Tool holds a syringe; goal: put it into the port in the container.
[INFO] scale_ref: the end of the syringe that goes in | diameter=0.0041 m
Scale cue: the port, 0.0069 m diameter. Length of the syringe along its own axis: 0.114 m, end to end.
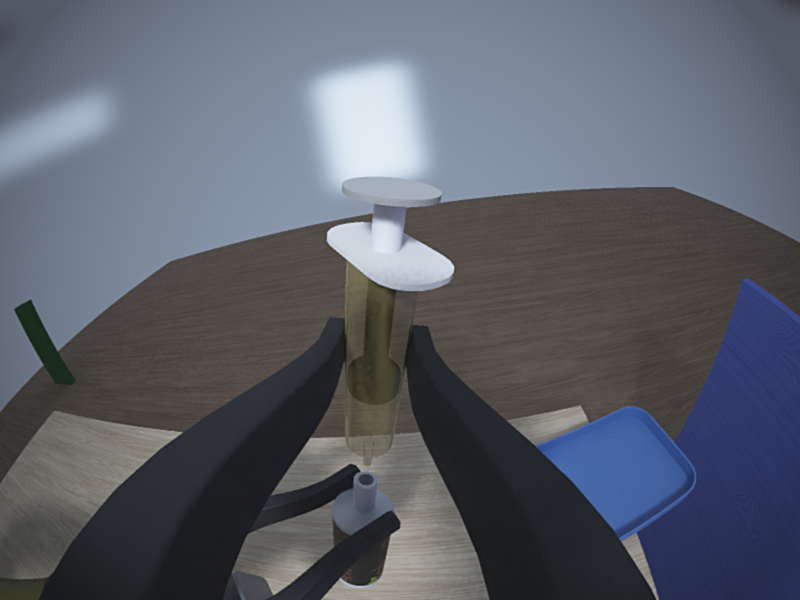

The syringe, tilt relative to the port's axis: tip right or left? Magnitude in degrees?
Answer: 0 degrees

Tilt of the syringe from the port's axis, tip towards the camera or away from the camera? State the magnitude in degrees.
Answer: Away, 14 degrees

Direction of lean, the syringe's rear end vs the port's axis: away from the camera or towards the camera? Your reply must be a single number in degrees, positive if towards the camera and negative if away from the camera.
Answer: 14

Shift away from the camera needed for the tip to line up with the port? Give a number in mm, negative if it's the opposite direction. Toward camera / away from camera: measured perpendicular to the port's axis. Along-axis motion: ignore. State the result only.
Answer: -5.1

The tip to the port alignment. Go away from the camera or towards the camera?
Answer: Towards
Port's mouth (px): [366, 479]
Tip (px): [367, 463]
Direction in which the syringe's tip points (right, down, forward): [-0.11, 0.84, 0.53]
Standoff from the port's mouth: 5.1 mm
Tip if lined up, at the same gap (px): [366, 472]
